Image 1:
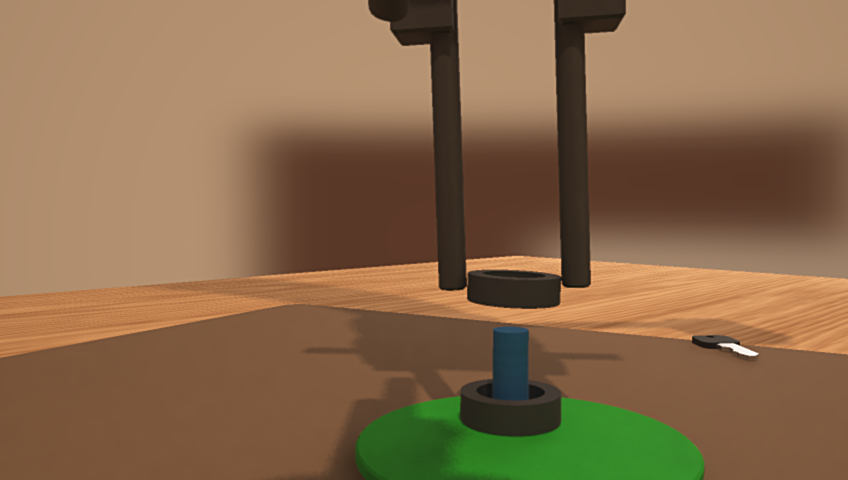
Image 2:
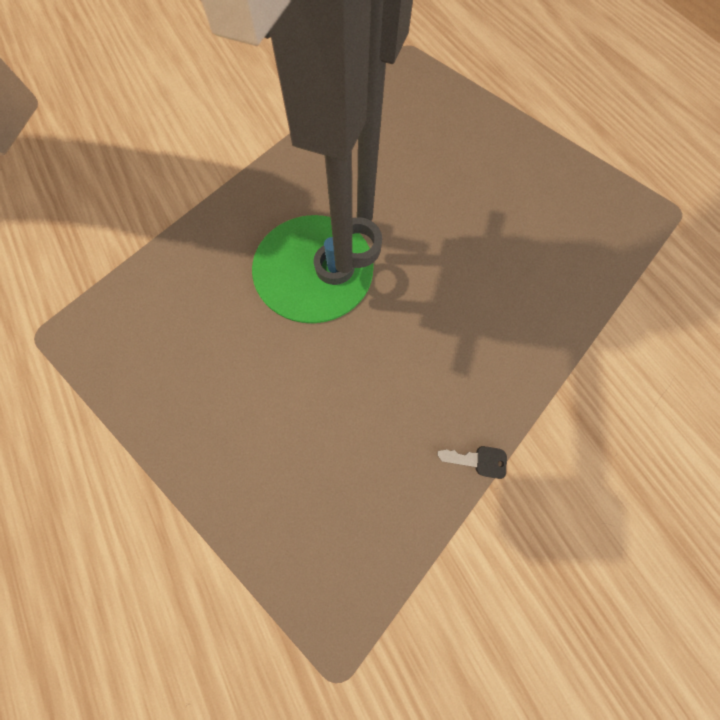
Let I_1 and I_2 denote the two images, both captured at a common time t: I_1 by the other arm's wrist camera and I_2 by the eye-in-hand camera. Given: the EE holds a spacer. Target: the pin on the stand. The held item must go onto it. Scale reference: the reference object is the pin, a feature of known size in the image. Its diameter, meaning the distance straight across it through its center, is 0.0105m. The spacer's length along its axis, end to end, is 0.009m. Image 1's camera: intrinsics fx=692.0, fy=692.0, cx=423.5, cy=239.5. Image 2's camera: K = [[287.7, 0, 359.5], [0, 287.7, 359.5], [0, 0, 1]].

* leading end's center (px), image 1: (513,301)
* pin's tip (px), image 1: (510,329)
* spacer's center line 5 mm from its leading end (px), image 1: (513,286)
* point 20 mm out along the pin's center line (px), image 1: (511,261)
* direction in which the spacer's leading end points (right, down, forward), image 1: [-0.03, 1.00, 0.06]
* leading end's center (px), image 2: (357,247)
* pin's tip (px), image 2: (331,244)
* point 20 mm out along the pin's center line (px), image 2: (329,221)
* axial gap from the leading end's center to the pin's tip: 5.7 mm
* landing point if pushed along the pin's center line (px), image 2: (357,252)
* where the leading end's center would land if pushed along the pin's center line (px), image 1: (512,319)
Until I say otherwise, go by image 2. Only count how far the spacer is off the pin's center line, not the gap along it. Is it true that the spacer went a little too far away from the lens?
No
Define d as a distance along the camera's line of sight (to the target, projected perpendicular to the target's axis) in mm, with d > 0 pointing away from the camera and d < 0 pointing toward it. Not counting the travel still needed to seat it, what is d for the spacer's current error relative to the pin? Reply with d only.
-7.6
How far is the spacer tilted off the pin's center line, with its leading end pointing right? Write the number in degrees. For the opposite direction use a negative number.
0.8
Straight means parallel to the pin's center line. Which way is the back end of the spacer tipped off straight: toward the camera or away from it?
The back end is tipped toward the camera.
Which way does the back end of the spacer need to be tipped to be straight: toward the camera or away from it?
The back end needs to be tipped away from the camera.
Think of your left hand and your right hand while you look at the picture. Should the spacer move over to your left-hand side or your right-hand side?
It should move over to the left-hand side.
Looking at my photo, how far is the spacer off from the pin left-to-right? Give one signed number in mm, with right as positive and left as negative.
+16.5 mm
